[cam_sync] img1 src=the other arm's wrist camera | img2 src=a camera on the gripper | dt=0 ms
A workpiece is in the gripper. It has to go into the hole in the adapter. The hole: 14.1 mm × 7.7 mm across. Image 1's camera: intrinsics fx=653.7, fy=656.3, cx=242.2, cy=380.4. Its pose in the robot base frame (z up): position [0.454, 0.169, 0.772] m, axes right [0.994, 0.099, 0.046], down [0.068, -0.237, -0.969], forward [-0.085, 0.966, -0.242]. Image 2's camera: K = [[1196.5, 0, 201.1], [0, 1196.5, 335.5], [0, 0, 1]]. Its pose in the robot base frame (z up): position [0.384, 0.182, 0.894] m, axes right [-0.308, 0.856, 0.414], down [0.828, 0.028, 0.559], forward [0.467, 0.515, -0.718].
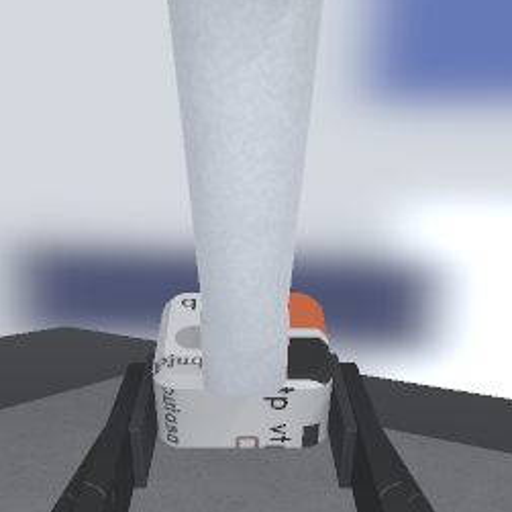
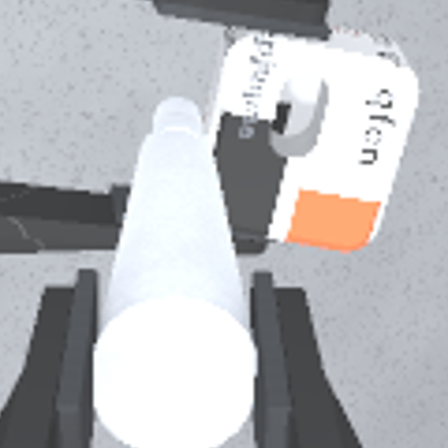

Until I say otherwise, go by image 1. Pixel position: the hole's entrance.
(212,337)

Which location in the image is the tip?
(244,383)

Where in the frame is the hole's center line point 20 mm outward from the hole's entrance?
(209,238)

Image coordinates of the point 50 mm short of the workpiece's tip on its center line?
(245,39)

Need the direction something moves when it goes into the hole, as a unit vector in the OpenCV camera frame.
[0.00, 0.78, 0.63]

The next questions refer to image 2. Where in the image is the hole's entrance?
(299,115)

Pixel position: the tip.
(176,138)

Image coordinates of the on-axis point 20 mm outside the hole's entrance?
(312,164)

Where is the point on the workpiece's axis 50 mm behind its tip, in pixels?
(174,291)

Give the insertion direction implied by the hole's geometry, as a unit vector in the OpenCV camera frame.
[-0.02, -0.50, 0.87]

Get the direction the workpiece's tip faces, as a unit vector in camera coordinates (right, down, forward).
[-0.02, -0.50, 0.87]

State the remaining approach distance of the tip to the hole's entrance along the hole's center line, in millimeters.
3.7 mm

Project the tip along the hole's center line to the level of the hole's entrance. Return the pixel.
(176,130)

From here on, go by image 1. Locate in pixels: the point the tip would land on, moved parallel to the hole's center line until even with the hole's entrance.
(244,400)

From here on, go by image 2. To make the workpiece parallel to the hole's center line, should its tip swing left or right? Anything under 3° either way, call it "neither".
neither

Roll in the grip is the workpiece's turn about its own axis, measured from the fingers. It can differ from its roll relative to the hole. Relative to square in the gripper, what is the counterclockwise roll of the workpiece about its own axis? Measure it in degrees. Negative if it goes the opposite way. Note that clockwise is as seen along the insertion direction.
-3

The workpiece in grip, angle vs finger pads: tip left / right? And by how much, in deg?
0°

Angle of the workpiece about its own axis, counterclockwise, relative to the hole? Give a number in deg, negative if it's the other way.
+8

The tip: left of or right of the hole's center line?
Left

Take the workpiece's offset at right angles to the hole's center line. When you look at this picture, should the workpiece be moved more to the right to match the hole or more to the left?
right

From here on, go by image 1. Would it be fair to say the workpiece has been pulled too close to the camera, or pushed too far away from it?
pulled

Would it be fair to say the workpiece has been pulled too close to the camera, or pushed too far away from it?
pulled

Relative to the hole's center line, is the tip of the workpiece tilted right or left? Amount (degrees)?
0°
